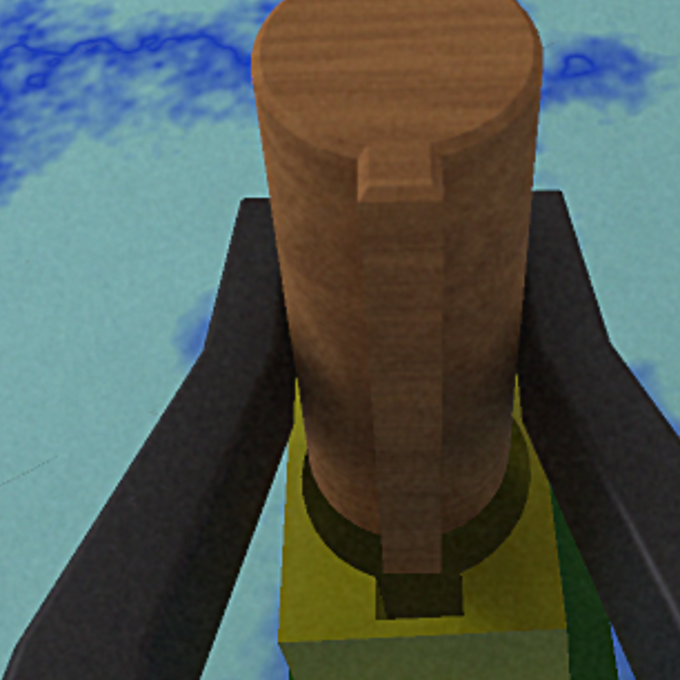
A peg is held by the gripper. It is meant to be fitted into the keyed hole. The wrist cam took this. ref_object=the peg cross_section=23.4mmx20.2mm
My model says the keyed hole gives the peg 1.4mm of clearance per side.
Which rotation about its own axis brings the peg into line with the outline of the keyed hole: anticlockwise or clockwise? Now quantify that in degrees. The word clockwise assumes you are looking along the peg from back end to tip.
0.0°
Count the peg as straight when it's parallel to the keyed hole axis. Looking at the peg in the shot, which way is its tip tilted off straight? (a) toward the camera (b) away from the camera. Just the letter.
b
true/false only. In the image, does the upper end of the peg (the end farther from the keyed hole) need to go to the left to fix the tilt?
true
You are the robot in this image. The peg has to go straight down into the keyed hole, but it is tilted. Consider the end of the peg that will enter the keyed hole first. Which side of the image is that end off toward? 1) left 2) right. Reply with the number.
1
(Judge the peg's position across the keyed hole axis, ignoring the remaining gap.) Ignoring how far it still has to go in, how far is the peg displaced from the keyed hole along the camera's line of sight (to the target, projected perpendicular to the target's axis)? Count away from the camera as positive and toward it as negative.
+2.2 mm
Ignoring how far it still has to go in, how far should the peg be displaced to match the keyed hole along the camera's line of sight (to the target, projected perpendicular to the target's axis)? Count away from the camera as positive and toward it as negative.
-2.2 mm
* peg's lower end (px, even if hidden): (408, 444)
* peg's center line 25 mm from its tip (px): (403, 299)
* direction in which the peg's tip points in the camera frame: [0.05, 0.72, 0.70]
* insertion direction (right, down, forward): [0.15, 0.73, 0.66]
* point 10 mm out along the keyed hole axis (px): (403, 415)
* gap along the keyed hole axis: 1.1 mm
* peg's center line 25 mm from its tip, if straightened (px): (375, 293)
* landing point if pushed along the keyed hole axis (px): (409, 450)
